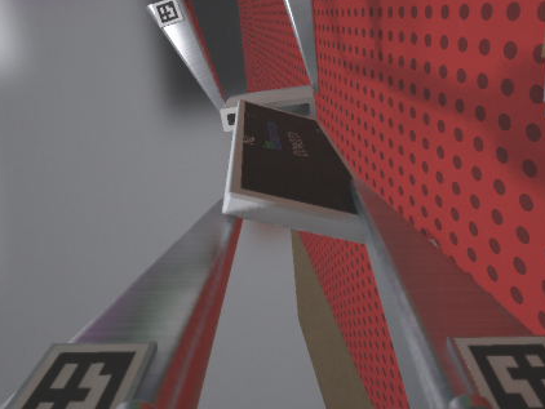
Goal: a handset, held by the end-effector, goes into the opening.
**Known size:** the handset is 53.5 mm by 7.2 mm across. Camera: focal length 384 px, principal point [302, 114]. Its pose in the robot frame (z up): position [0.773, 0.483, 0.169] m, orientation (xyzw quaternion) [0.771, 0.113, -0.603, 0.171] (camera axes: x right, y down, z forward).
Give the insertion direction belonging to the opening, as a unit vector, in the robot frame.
[-0.96, -0.14, -0.23]
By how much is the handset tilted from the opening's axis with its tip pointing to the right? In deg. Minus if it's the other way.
-7
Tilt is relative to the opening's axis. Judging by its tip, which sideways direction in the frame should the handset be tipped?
Right
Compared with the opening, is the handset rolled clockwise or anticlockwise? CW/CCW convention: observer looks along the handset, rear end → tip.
Clockwise
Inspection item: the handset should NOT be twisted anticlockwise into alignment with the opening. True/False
False
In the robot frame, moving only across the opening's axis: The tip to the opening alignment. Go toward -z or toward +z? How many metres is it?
0.0065 m +z
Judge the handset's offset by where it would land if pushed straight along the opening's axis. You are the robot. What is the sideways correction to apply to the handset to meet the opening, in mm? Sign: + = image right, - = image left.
-6.3 mm
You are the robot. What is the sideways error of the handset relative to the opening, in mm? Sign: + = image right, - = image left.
+6.3 mm
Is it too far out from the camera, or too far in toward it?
Too far in toward the camera, 2.2 mm.
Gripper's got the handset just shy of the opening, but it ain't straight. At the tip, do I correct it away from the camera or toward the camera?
Toward
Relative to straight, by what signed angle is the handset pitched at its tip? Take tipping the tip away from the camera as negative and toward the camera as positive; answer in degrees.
-3°
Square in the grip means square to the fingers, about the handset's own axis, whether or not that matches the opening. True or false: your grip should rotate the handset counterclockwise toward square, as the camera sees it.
True
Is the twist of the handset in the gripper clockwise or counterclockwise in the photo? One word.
clockwise
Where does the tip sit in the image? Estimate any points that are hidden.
[278, 114]
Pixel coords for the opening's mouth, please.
[268, 114]
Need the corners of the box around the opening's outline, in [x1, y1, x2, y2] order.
[226, 102, 310, 125]
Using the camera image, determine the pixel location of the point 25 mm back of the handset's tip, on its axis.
[282, 125]
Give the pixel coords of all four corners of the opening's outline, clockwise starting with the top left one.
[226, 114], [309, 102], [310, 114], [228, 125]
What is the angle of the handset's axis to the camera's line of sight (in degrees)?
15
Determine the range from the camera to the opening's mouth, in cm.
25.0 cm
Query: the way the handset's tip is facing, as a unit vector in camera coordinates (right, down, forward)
[-0.13, -0.24, 0.96]
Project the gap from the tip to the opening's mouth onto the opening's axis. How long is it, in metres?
Unclear at this size: about 0.0000 to 0.0130 m. A closer look would settle it.
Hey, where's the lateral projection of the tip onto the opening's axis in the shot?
[268, 115]
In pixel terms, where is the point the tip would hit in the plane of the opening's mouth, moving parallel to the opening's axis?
[279, 113]
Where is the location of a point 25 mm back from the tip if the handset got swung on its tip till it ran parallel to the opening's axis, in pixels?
[276, 126]
